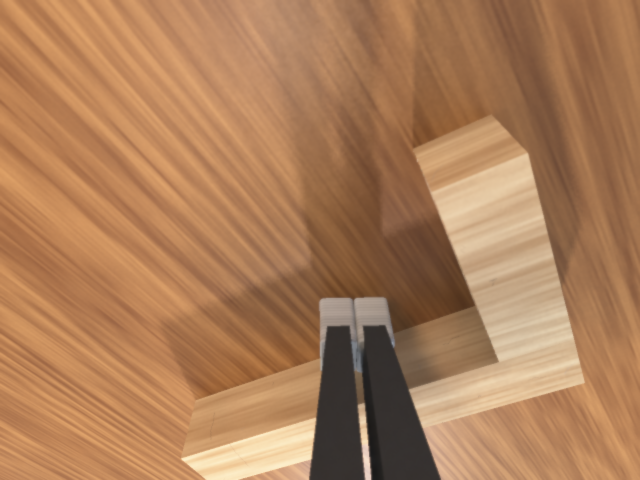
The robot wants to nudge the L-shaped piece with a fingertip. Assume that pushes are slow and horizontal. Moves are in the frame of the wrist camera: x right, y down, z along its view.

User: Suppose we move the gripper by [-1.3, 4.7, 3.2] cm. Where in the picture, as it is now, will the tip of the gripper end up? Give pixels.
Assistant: [312, 419]

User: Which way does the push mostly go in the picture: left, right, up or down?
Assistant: down

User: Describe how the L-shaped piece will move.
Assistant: It slides, and turns counterclockwise by about 20° (seen from above).

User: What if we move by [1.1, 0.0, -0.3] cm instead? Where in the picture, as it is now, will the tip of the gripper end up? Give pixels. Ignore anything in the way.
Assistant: [386, 315]
